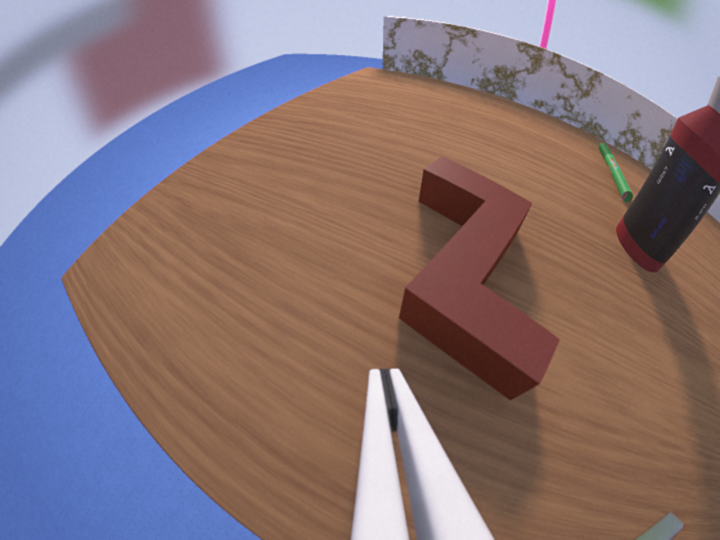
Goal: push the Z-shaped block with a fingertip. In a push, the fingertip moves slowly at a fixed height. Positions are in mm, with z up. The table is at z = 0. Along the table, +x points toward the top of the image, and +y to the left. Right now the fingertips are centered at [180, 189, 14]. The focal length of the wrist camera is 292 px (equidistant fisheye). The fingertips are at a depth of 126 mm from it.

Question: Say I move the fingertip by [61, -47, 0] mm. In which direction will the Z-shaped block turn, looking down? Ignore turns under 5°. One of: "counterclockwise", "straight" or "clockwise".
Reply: straight

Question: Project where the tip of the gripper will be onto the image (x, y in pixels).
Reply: [460, 271]

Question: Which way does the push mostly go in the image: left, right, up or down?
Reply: up
